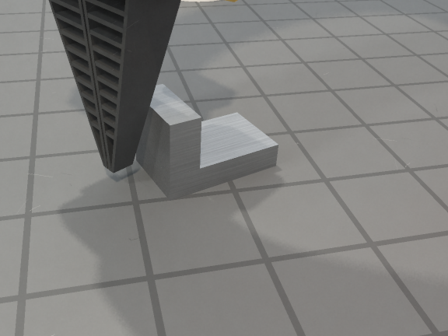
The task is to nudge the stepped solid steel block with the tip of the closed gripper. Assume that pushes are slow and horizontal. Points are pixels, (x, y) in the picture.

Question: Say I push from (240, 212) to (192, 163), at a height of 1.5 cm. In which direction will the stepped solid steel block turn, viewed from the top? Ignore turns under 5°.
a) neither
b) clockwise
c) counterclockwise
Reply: b
